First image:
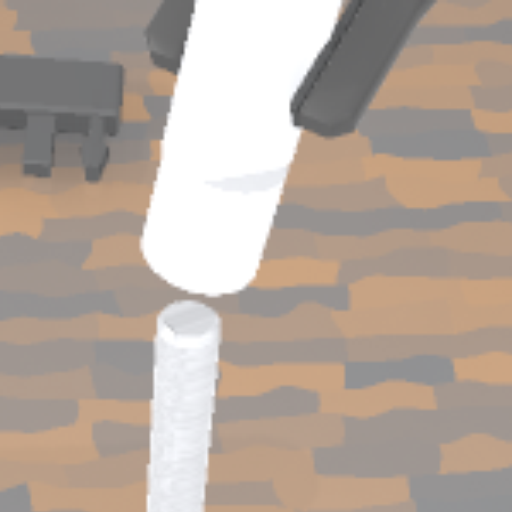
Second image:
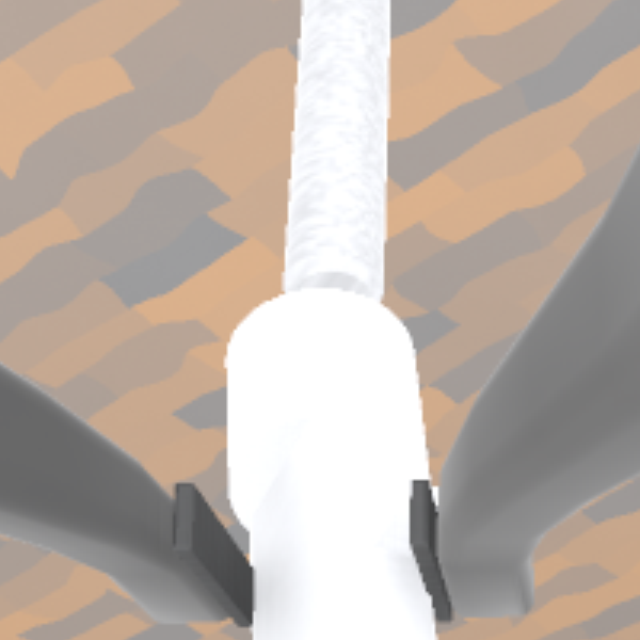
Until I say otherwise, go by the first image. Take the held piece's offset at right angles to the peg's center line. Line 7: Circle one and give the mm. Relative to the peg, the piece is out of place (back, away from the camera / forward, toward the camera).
Back, away from the camera, 2.2 mm
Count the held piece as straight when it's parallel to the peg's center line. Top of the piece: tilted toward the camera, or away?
Away
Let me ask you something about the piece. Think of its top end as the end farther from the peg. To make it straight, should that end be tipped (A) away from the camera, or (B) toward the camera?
B
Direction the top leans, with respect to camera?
Away from the camera.
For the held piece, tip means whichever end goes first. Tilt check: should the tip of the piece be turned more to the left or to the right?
right
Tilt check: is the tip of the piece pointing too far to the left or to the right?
left
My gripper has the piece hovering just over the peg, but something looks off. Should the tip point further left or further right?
Further right.
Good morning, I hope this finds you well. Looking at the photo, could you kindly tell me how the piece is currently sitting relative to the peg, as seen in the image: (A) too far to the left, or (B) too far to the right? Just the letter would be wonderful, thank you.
B
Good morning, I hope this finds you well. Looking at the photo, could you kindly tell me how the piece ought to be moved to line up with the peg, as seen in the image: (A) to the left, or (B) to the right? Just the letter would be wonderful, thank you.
A
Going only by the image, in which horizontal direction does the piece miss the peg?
Rightward
